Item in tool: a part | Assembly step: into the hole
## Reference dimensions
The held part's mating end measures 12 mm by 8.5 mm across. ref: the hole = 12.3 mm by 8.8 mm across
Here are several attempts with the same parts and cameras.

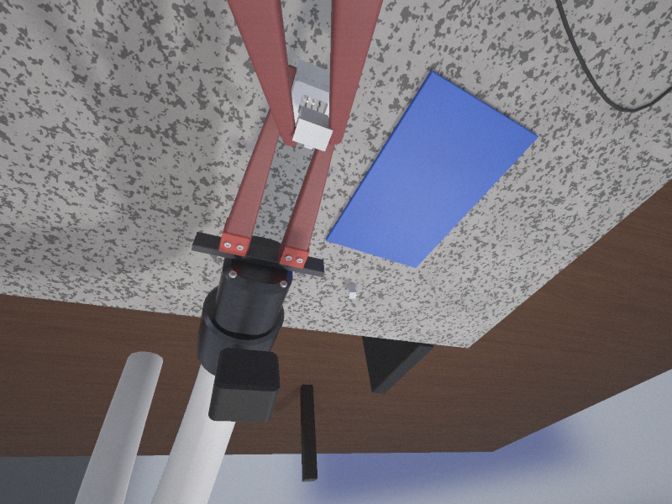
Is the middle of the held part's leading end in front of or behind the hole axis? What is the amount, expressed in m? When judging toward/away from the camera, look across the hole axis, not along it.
In front, 0.0017 m
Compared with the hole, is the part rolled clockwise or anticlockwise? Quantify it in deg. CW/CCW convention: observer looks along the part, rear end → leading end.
0°

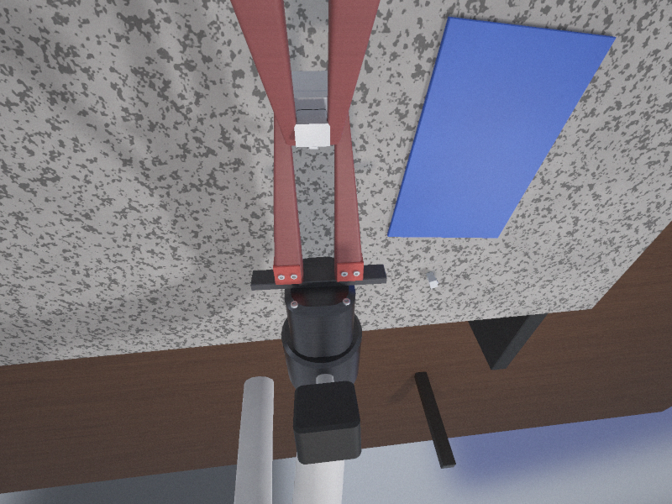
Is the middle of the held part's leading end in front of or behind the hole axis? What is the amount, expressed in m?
0.0000 m
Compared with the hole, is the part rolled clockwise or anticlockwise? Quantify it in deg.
0°

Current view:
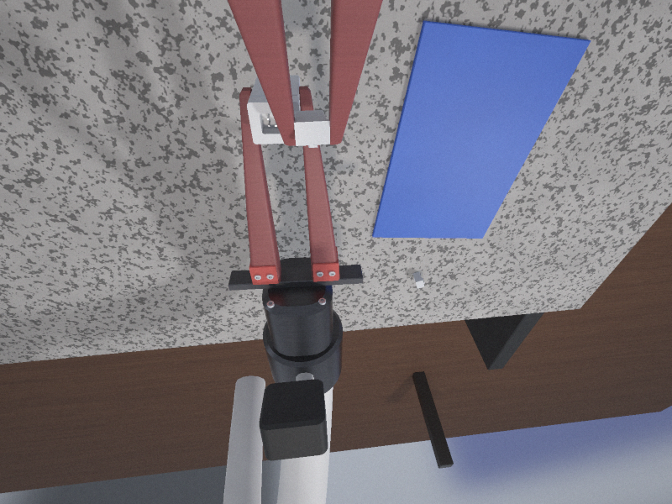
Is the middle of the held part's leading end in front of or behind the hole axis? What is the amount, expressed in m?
In front, 0.0043 m
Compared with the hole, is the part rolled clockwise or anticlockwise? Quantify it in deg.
0°

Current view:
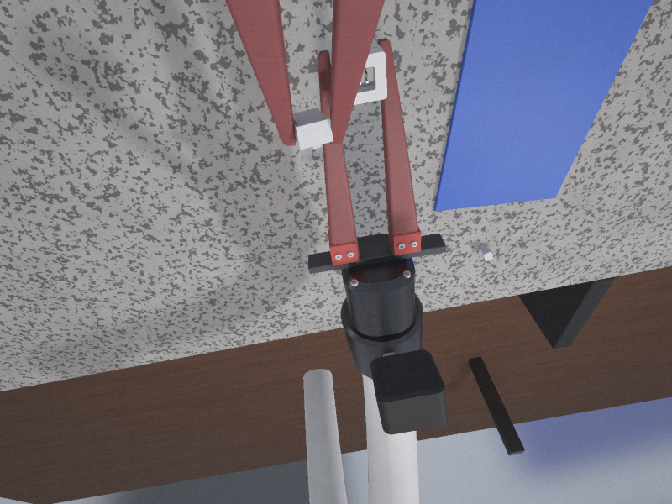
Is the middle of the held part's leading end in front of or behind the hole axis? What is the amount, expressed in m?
Behind, 0.0086 m
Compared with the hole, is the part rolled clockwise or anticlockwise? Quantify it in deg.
Clockwise, 2°

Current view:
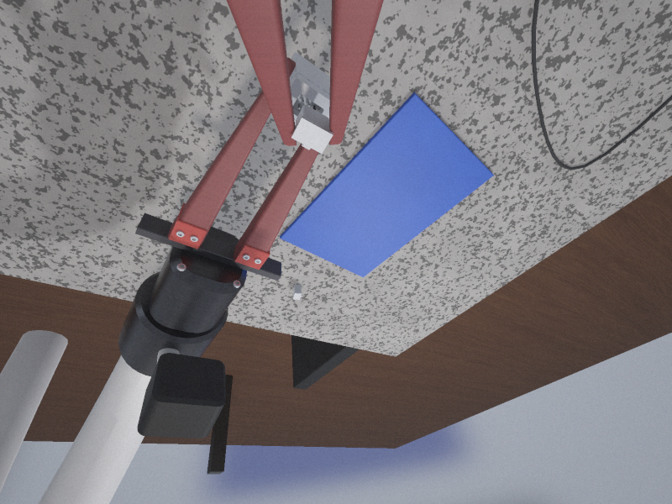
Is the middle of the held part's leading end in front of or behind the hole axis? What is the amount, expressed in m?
Behind, 0.0007 m
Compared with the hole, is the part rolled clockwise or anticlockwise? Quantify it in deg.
Anticlockwise, 4°

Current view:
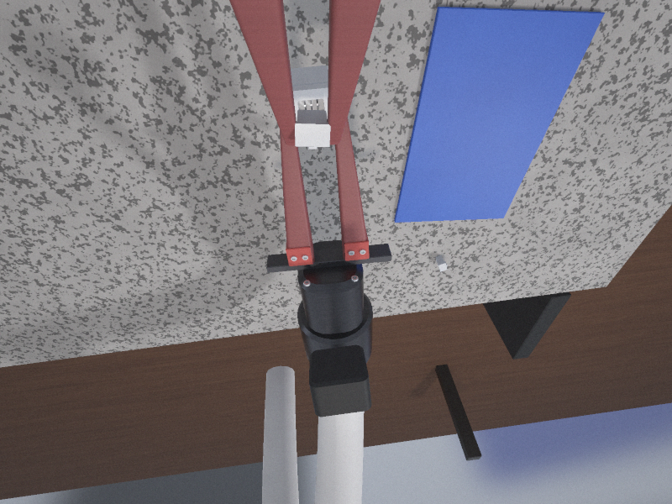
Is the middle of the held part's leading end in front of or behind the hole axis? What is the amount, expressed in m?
In front, 0.0034 m
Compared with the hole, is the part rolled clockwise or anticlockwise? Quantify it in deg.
Clockwise, 7°

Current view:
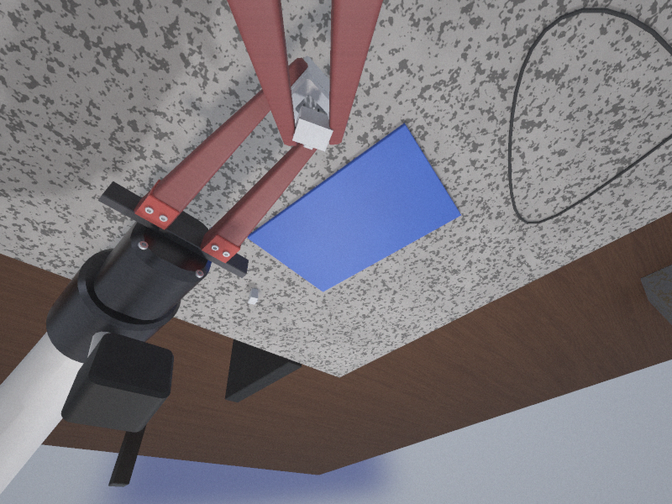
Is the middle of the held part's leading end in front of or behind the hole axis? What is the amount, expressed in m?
0.0000 m
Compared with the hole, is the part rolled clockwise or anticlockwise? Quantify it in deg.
Anticlockwise, 25°

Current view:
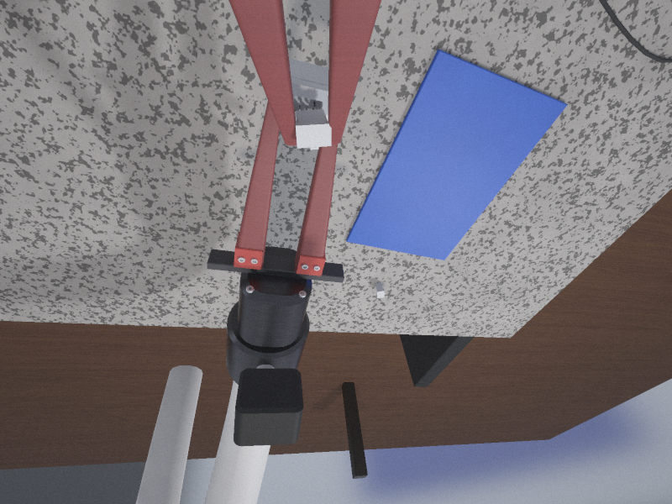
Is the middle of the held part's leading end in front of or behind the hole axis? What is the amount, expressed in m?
Behind, 0.0016 m
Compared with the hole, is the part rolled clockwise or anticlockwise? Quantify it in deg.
Anticlockwise, 13°
